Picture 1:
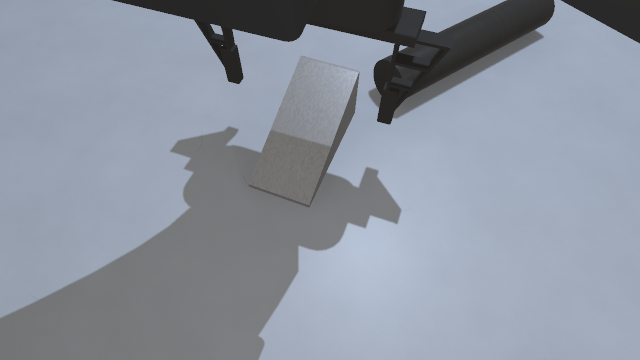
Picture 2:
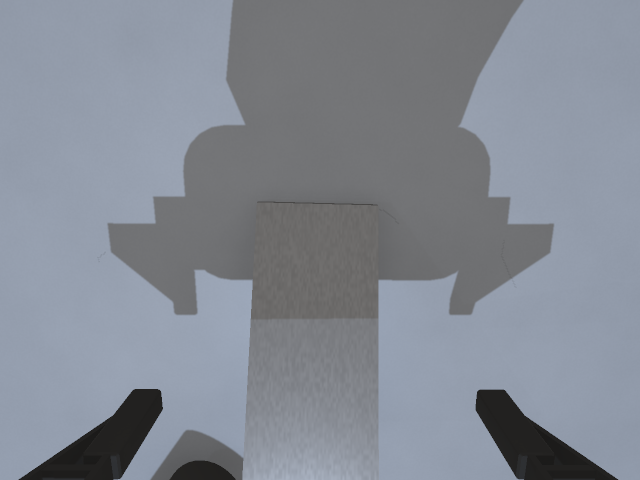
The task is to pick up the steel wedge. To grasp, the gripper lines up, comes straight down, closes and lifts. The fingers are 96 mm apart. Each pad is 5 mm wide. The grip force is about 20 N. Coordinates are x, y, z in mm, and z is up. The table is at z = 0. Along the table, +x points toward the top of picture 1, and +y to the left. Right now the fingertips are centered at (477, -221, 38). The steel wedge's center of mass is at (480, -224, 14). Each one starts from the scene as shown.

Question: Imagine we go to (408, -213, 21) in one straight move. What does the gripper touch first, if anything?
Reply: Nothing

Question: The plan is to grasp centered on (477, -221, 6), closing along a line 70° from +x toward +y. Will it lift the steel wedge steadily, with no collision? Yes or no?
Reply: Yes

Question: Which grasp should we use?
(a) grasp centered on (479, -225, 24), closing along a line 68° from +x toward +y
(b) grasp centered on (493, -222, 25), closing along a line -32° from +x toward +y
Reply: (a)
